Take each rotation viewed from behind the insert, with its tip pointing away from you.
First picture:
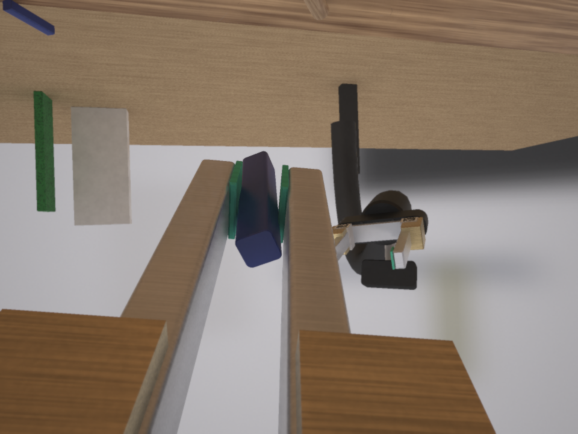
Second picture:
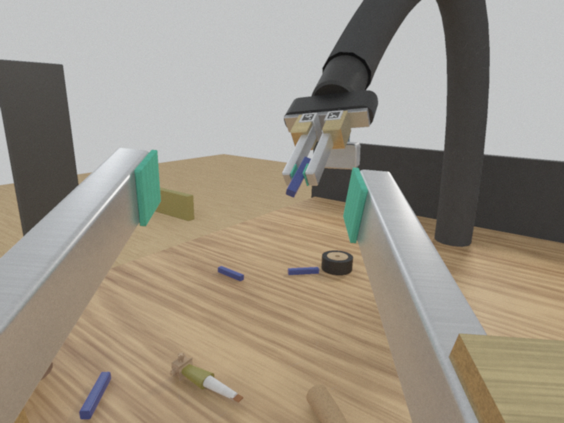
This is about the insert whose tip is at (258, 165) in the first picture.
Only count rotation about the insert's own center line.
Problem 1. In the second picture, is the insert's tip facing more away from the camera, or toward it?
toward
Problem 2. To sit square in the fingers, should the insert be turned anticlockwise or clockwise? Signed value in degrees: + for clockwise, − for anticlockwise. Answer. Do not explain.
26
